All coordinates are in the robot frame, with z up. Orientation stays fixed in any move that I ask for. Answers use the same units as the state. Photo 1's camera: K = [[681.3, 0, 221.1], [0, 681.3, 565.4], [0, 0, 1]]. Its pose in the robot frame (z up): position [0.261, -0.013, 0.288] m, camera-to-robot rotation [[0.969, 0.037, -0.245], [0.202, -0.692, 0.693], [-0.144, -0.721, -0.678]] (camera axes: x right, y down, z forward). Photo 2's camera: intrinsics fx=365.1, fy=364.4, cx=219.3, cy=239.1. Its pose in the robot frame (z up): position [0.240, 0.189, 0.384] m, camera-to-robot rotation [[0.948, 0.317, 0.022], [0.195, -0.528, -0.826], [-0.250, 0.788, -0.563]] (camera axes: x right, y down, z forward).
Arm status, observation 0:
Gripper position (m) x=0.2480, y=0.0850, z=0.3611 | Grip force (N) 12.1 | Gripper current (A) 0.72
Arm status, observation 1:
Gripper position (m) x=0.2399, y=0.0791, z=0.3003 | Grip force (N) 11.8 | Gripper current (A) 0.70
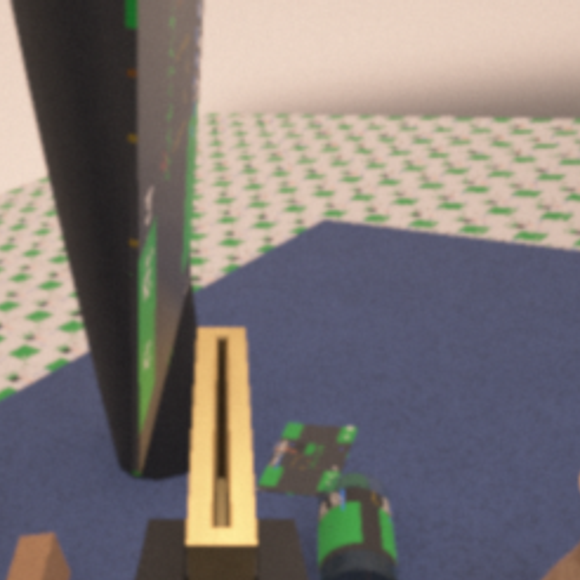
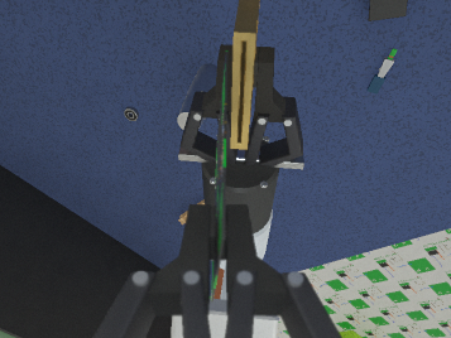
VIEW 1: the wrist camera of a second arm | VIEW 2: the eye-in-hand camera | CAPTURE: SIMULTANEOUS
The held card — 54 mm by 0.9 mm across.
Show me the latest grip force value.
11.8 N

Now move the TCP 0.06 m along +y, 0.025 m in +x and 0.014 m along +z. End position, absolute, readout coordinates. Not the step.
x=0.2649, y=0.1391, z=0.3143

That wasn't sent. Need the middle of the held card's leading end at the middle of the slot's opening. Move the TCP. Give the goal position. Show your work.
Now at x=0.2399, y=0.0791, z=0.3003
Move by x=0.0077, y=-0.0003, z=-0.0096
x: 0.2399 + 0.0077 = 0.2476
y: 0.0791 - 0.0003 = 0.0788
z: 0.3003 - 0.0096 = 0.2907
So: x=0.2476, y=0.0788, z=0.2907
